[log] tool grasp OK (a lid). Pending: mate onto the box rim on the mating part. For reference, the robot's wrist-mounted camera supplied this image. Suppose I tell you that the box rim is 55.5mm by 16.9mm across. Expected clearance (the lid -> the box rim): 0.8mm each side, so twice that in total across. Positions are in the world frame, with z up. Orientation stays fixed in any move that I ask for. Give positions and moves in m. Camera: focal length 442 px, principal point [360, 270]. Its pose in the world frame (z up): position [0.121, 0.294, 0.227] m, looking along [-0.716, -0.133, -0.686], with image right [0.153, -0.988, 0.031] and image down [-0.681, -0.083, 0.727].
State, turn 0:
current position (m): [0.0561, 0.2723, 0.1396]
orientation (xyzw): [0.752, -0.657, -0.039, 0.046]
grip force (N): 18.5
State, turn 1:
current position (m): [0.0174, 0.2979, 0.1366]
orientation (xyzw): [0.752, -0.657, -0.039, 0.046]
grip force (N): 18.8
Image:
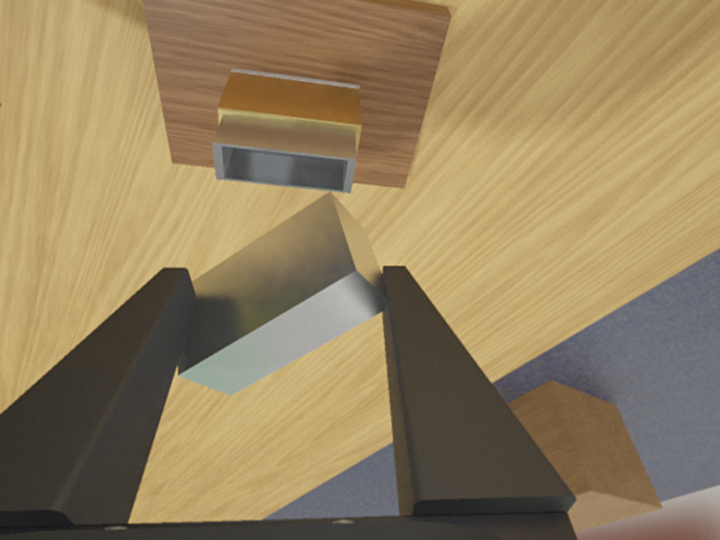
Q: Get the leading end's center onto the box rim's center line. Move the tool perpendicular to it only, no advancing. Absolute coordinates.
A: [0.0181, 0.2979, 0.1366]

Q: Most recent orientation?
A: [0.752, -0.657, -0.039, 0.046]

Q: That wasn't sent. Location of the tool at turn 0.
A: [0.0561, 0.2723, 0.1396]

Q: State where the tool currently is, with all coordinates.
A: [0.0174, 0.2979, 0.1366]

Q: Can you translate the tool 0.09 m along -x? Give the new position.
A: [-0.0726, 0.2979, 0.1366]
